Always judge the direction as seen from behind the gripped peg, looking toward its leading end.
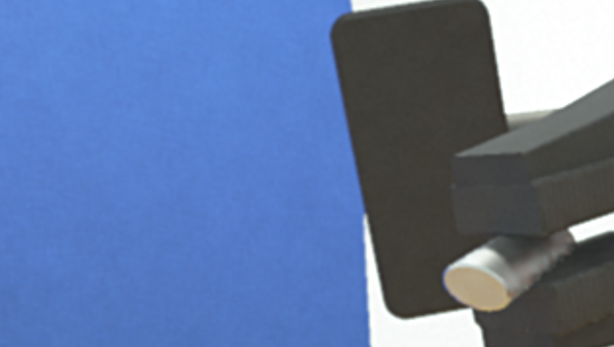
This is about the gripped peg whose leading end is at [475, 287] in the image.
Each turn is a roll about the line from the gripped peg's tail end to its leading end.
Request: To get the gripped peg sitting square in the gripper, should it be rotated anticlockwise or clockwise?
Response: clockwise
